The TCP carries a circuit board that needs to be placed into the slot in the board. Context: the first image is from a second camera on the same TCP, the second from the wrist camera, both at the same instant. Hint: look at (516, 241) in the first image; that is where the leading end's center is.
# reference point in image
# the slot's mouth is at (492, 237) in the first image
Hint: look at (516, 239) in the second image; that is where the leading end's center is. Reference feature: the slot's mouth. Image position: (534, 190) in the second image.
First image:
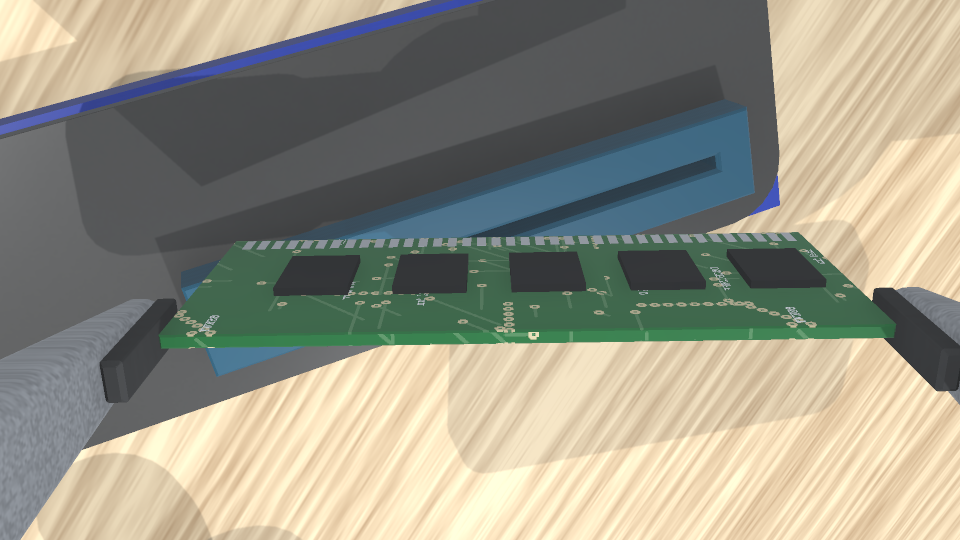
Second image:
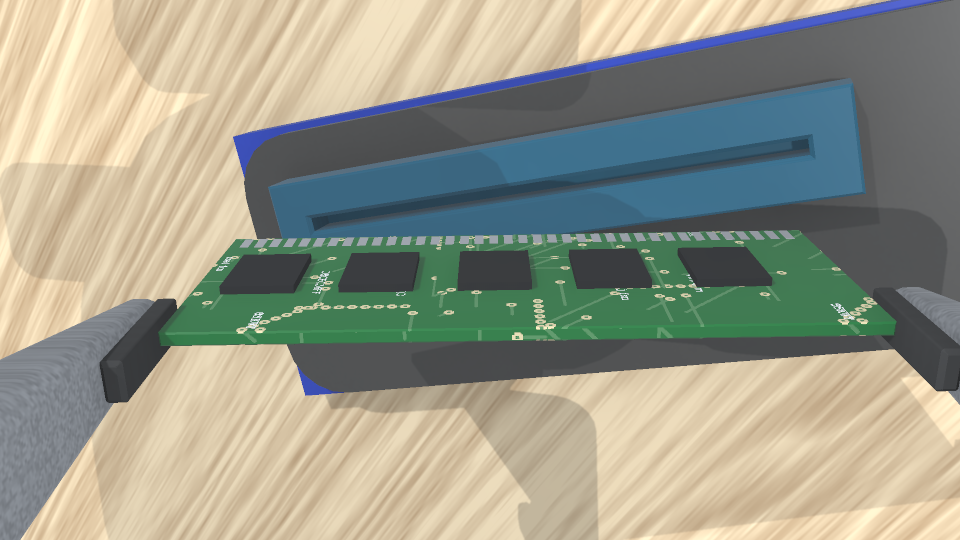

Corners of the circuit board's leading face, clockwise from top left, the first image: (248, 240), (785, 231), (784, 242), (250, 251)
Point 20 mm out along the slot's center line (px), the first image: (538, 284)
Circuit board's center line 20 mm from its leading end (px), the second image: (521, 291)
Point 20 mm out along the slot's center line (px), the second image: (495, 223)
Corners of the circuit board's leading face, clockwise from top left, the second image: (248, 238), (785, 229), (784, 240), (249, 249)
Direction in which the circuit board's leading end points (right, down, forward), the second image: [0.01, -0.34, 0.94]
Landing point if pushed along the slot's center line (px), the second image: (540, 216)
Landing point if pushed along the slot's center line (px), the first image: (487, 213)
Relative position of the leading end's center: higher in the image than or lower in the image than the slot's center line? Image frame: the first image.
Higher
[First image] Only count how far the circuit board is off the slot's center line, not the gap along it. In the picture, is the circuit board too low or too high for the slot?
It's too high in the picture.
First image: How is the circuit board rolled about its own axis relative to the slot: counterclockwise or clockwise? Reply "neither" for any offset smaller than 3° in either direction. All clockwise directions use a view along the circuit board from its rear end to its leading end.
Clockwise
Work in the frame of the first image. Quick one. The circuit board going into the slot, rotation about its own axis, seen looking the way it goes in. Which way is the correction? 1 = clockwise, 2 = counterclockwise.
2
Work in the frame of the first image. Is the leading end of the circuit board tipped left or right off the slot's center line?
Right
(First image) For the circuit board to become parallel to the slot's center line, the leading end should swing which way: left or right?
Left
